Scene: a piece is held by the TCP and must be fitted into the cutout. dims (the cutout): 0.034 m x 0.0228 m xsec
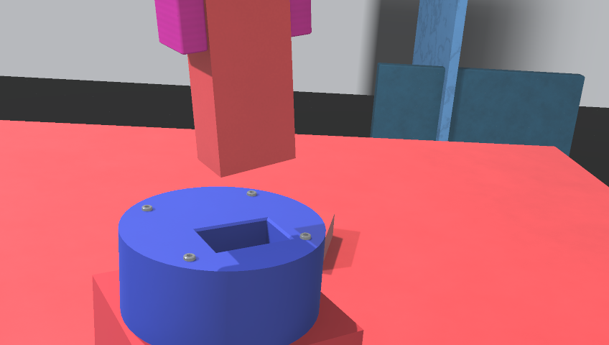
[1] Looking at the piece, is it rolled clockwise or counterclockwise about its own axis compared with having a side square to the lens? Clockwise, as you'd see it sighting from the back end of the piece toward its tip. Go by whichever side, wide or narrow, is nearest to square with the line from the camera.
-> counterclockwise
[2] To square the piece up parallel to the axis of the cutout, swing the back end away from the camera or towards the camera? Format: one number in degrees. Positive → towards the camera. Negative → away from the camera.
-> -4
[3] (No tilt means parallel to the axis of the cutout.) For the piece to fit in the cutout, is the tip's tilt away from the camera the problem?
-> Yes
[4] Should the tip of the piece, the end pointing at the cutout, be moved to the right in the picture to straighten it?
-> No
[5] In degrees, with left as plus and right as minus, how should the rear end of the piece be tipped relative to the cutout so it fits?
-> -6°
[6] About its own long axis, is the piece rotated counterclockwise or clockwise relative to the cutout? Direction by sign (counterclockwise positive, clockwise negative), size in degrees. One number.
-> +1
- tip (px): (246,158)
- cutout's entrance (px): (243,233)
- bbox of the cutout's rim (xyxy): [196, 218, 291, 251]
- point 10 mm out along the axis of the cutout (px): (244,212)
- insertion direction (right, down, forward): [-0.07, 0.94, 0.33]
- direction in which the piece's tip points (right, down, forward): [0.03, 0.91, 0.41]
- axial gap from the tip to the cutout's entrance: 33.9 mm
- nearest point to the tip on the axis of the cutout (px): (246,158)
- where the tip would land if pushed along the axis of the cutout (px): (243,234)
